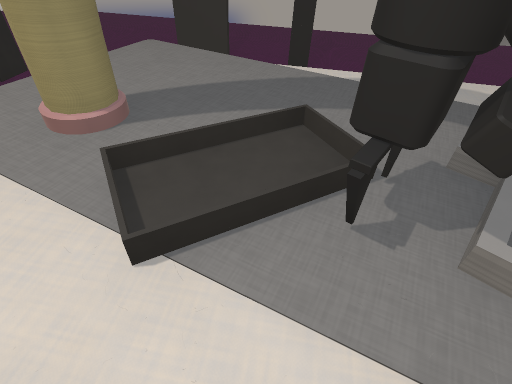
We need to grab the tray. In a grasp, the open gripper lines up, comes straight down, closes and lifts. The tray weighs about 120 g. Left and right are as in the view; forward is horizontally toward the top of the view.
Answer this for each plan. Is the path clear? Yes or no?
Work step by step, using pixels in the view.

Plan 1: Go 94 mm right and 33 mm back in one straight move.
Path of the gripper's tip: [368, 196] to [506, 230]
Height above the table: 8 mm to 8 mm
After 76 mm, a finger hits the Z-shaped plastic piece at [476, 245].
Answer: No
